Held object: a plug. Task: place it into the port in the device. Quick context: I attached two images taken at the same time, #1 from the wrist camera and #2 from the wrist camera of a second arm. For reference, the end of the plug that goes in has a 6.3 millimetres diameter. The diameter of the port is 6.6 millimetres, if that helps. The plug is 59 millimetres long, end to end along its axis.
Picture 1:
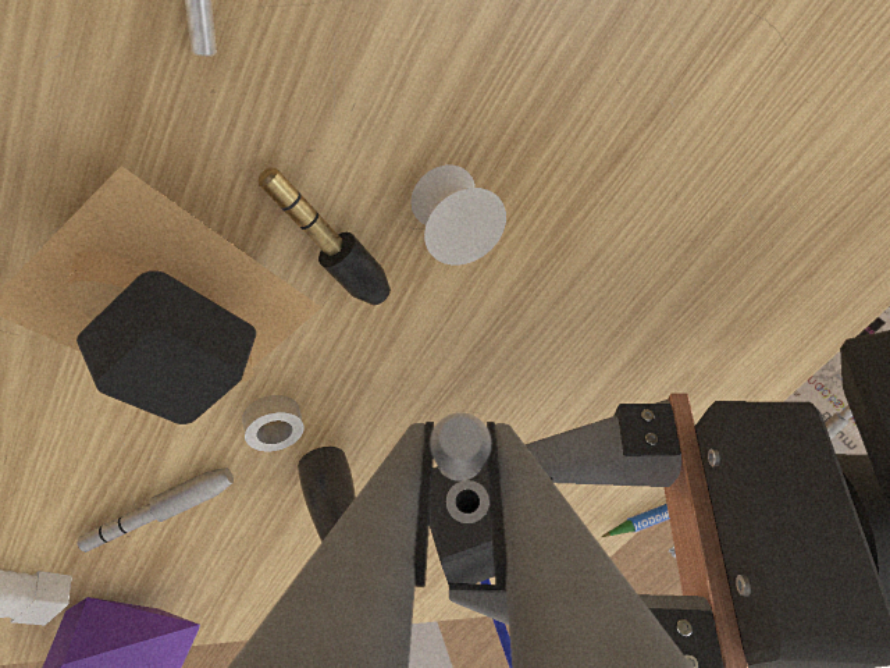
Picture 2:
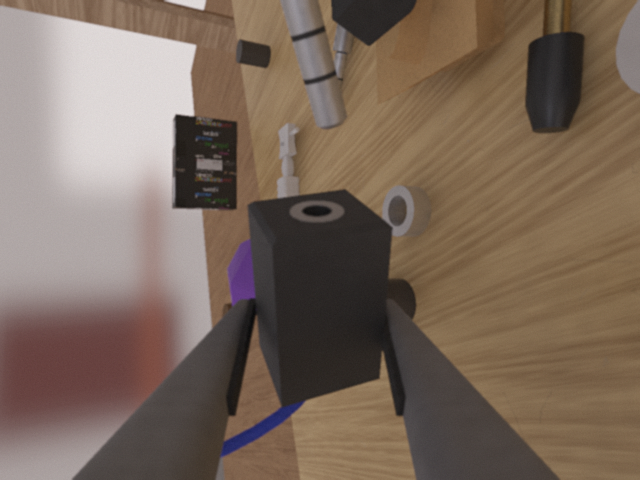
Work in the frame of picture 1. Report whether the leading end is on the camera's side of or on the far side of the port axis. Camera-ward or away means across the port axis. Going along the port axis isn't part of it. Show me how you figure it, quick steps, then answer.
Picture 1: leading end at (459,466), port at (467,501)
Picture 2: leading end at (333,125), port at (316,210)
Let g be the gap along the axis, d the offset away from picture 1's camera, and s the offset to the right in picture 1
s ≈ -0.9 mm
In picture 1 it looks 8.5 mm out along the axis: 0.29 g + 0.96 d + 0.01 s = 8.5
In picture 2 it looks 16.9 mm out along the axis: 0.92 g + 0.06 d - 0.38 s = 16.9
Solving: g = 17.8 mm, d = 3.5 mm
Final answer: Far side
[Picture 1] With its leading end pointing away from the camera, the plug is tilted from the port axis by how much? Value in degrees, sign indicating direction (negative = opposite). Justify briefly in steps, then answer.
Leading end at (459,466)
50 mm back along its center line: (460,444)
If it were straight, that would be at (444,364)
The difference has a component of 75.3 px towards the camera
At about 5.38 px/mm, that's 75.3 / 5.38 = 14.0 mm
Its back end leans asin(14.0 / 50) = 16° that way, so its leading end points away from the camera
Final answer: 16
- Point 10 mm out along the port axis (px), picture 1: (466,489)
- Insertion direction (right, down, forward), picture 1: [0.08, 0.55, 0.83]
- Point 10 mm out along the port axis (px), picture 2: (316,165)
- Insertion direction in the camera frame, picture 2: [0.01, 0.89, 0.45]
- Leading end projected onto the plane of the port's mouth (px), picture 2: (332,208)
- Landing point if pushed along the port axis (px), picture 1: (462,489)
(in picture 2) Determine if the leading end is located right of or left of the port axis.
Right
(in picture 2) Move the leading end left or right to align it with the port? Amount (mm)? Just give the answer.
Left, 3.3 mm
